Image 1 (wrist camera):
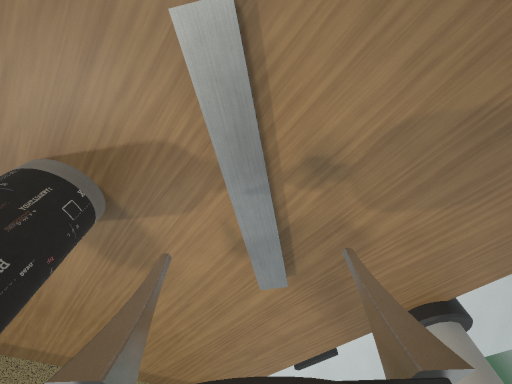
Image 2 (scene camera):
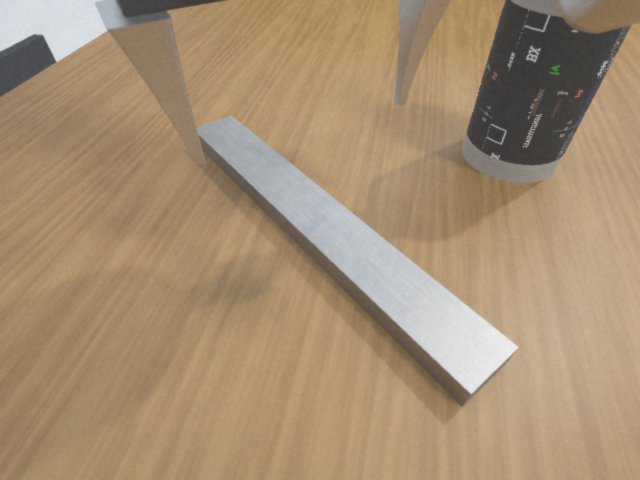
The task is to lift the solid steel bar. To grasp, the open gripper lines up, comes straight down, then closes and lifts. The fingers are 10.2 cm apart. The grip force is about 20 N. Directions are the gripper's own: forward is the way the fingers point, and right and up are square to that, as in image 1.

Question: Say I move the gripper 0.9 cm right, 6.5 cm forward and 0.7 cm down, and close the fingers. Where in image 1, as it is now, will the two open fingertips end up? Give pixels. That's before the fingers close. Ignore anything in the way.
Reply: (206, 198) and (325, 194)

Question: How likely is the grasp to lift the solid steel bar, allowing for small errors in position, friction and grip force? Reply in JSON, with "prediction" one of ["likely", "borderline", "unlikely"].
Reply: {"prediction": "likely"}
